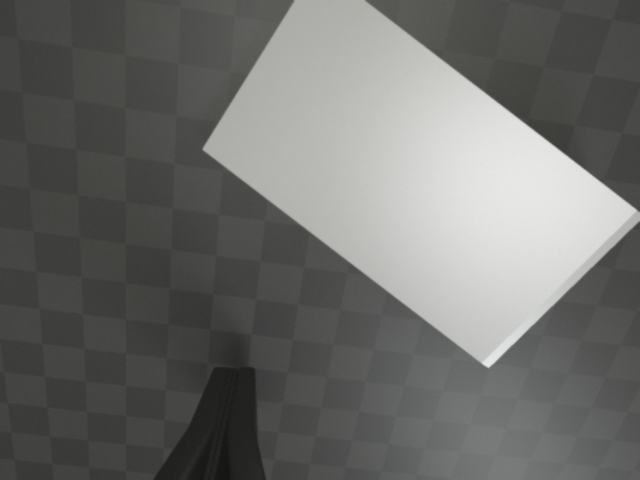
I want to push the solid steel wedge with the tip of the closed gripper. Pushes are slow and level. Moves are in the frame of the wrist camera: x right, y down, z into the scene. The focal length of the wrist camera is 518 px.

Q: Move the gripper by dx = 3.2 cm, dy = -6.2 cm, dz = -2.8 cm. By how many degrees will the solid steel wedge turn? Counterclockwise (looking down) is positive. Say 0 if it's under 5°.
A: -42
